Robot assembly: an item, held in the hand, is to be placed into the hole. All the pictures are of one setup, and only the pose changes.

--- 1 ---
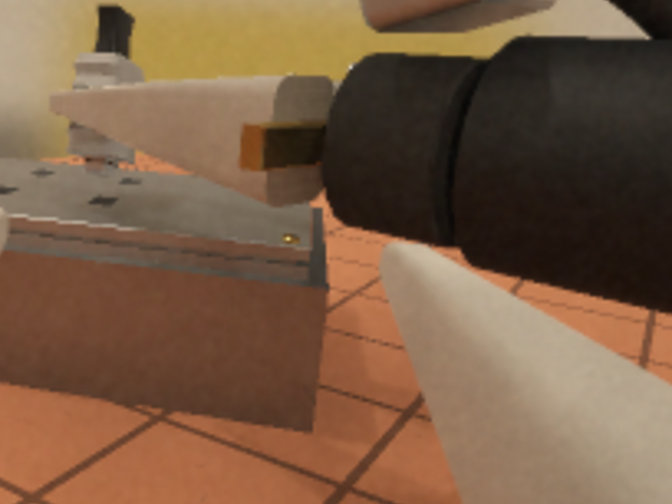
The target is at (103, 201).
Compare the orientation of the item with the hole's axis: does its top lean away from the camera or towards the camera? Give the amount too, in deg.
Away, 13 degrees

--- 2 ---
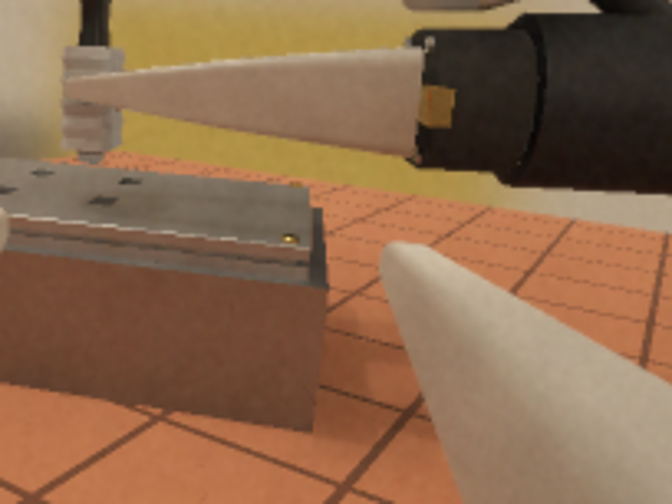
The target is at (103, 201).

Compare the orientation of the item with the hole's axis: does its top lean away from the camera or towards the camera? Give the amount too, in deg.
0 degrees

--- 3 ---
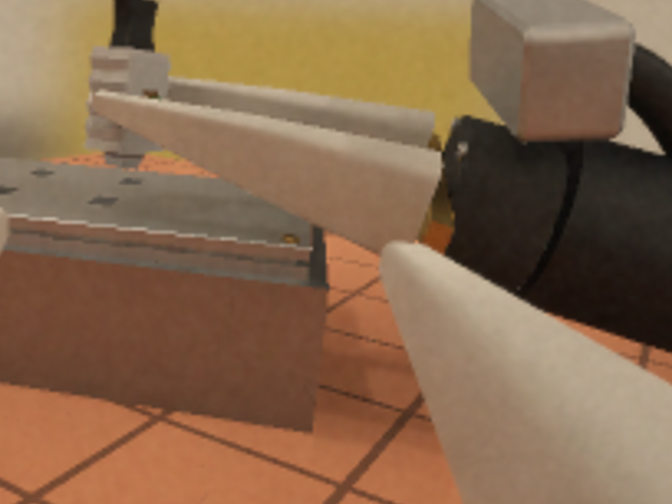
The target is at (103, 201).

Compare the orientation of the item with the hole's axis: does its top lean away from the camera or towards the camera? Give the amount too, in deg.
Away, 4 degrees

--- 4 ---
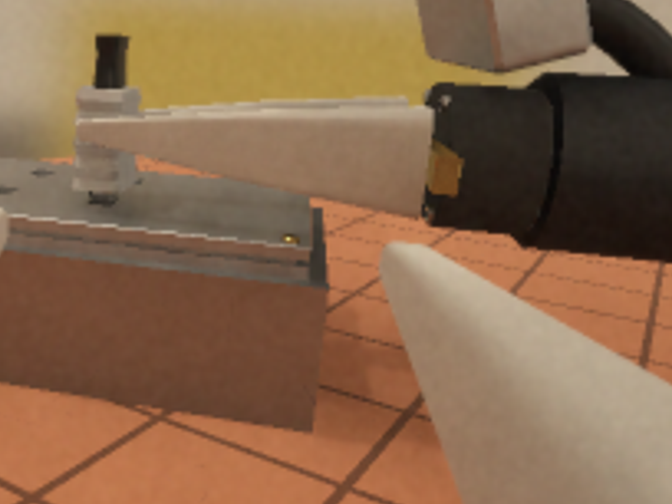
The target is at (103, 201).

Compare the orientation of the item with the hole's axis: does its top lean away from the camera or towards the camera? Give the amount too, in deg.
0 degrees

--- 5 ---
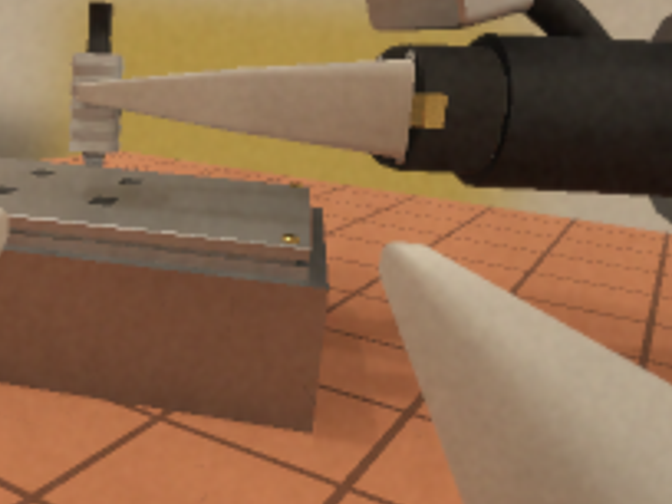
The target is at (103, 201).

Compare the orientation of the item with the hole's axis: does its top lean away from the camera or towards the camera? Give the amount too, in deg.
Away, 3 degrees
